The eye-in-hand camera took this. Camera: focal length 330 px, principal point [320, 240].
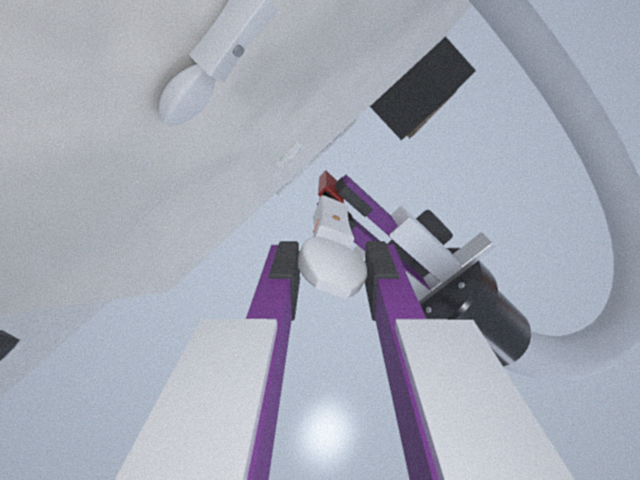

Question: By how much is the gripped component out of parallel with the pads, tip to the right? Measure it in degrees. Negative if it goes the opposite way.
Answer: 0
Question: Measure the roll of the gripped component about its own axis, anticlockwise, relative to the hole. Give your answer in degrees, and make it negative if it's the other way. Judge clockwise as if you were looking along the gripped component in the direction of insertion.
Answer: 22
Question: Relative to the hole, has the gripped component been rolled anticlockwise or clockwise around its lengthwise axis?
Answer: anticlockwise
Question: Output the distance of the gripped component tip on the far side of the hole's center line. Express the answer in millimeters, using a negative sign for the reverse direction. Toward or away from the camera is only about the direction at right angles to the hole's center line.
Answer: -2
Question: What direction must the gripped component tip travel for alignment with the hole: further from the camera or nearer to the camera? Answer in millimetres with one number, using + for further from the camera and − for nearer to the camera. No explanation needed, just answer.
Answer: 2
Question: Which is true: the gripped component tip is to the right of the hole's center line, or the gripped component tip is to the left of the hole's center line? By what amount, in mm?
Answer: 1 mm left
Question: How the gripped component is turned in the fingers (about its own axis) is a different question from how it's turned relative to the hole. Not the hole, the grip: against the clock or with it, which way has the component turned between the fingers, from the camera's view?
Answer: with
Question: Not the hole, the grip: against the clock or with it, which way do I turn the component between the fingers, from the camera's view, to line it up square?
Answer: against
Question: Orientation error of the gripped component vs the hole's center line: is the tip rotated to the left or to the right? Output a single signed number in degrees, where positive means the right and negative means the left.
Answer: 0
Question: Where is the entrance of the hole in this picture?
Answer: [331, 199]
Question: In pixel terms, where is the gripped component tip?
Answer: [329, 201]
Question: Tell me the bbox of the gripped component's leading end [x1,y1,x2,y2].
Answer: [319, 195, 340, 207]
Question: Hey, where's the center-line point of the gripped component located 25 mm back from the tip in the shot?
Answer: [330, 215]
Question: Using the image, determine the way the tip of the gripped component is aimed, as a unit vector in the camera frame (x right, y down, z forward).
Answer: [0.01, -0.42, 0.91]
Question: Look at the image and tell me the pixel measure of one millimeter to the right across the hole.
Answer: 1.5
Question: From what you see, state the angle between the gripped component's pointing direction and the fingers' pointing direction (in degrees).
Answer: 0
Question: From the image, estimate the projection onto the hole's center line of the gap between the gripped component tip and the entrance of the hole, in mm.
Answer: 11
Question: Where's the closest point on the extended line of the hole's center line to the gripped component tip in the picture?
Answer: [331, 204]
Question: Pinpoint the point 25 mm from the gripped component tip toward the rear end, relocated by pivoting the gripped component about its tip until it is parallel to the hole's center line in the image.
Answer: [330, 215]
